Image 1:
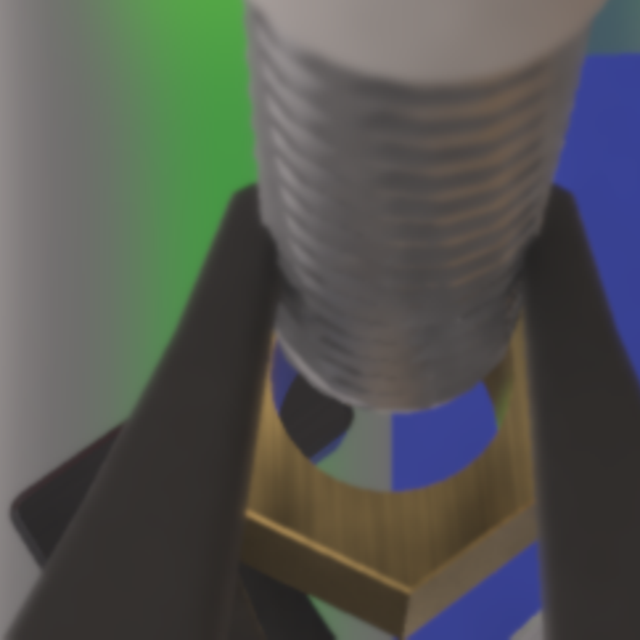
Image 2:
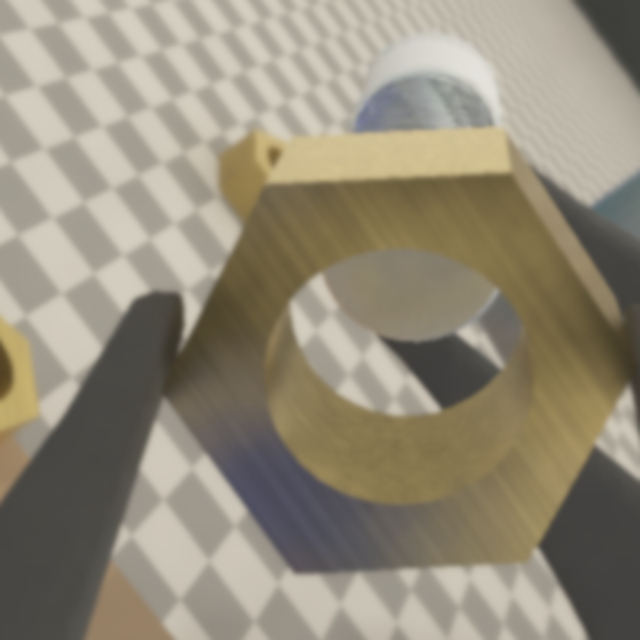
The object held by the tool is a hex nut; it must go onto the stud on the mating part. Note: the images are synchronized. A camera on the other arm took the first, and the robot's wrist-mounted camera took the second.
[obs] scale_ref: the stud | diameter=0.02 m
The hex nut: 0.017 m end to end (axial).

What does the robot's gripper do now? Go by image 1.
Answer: It's lined up and straight, so guide it straight on.
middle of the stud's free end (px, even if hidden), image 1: [396, 295]
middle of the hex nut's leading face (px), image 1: [392, 368]
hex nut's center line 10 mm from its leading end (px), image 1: [389, 408]
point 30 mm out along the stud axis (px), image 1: [385, 424]
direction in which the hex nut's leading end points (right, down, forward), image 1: [0.09, -0.57, -0.82]
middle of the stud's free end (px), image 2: [413, 252]
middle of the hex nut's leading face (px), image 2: [408, 305]
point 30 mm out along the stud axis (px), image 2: [401, 366]
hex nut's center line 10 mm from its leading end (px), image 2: [403, 346]
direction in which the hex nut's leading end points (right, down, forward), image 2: [-0.03, -0.18, 0.98]
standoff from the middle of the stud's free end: 15.0 mm
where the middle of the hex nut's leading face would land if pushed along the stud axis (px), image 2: [413, 255]
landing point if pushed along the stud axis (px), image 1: [398, 297]

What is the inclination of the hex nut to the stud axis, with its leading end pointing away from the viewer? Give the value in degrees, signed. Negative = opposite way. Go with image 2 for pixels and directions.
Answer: 0
